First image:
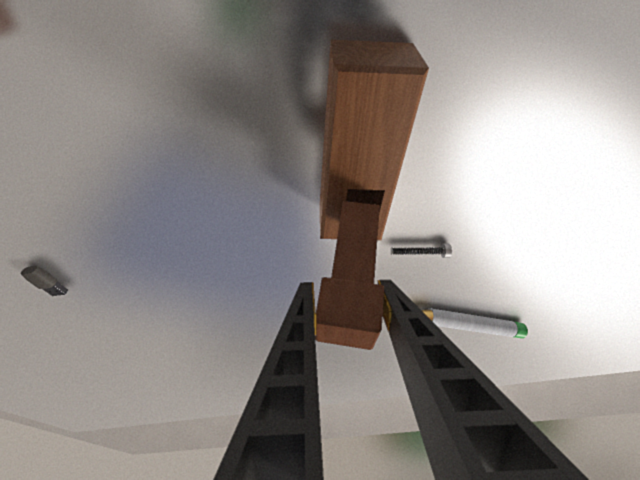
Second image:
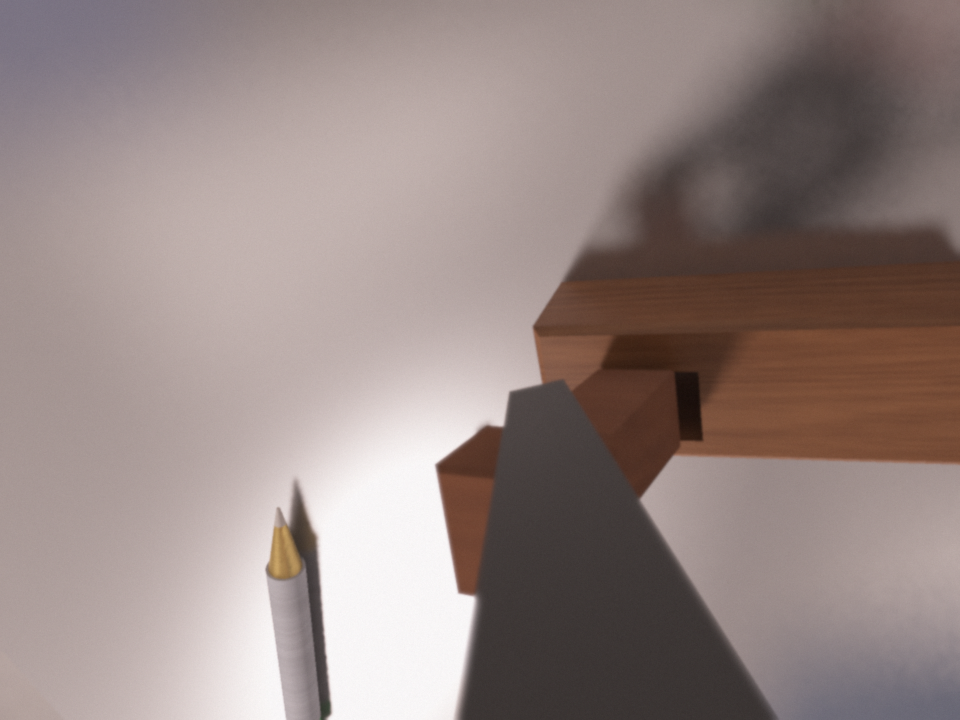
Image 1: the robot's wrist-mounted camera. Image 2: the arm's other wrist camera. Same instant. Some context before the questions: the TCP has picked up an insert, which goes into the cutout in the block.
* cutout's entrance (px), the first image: (363, 203)
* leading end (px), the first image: (359, 213)
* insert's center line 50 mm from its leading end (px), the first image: (348, 314)
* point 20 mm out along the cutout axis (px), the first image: (368, 234)
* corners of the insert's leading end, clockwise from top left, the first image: (343, 201), (378, 205), (373, 225), (342, 221)
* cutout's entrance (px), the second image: (660, 407)
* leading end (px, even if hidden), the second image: (639, 406)
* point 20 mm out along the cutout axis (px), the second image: (646, 459)
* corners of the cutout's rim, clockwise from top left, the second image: (616, 372), (698, 371), (703, 441), (625, 439)
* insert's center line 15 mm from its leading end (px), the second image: (613, 433)
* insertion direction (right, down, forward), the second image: [0.32, -0.45, 0.83]
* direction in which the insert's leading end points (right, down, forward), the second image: [0.50, -0.30, 0.81]
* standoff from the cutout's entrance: 2.7 mm
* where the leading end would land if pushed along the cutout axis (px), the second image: (641, 400)
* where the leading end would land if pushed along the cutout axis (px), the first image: (358, 210)
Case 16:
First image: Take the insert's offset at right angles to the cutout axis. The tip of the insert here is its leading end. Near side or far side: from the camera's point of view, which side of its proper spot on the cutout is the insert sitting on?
Far side
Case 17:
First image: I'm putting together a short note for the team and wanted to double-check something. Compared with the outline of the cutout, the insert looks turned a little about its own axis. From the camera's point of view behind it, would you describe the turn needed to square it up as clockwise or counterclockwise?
Clockwise
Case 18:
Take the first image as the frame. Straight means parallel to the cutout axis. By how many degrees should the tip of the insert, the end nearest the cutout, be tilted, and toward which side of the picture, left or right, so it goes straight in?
11° to the left
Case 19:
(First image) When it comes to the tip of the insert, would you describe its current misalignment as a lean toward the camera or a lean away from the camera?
Toward
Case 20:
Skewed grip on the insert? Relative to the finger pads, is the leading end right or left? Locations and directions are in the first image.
right
